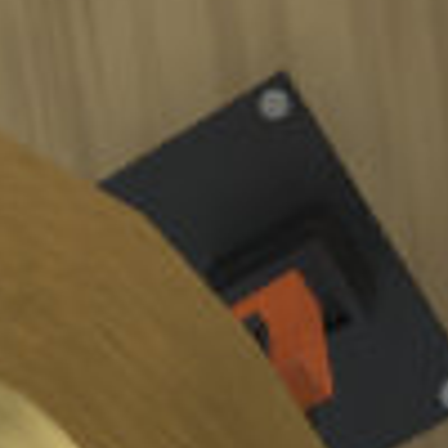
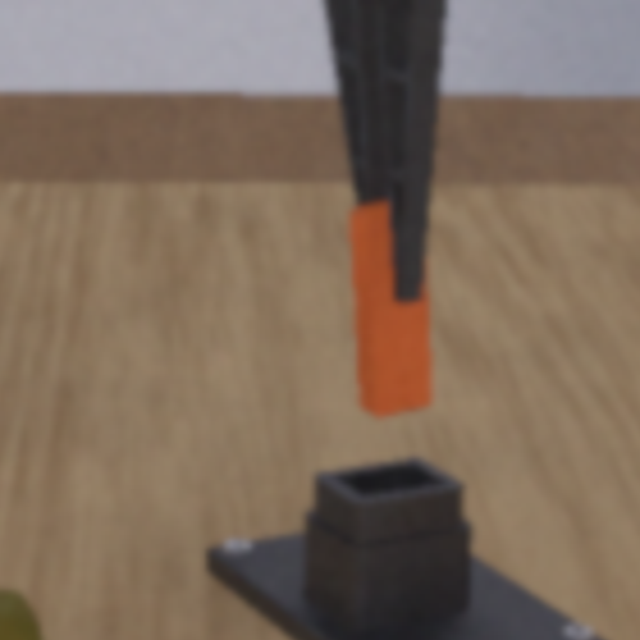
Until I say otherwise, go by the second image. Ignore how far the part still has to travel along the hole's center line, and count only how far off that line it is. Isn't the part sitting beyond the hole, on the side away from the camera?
No

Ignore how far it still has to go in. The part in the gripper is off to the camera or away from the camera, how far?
To the camera, 8 mm.

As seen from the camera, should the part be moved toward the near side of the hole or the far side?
far

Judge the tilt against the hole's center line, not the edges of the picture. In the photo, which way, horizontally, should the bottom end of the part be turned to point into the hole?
Left

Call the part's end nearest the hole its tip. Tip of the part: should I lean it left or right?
Left.
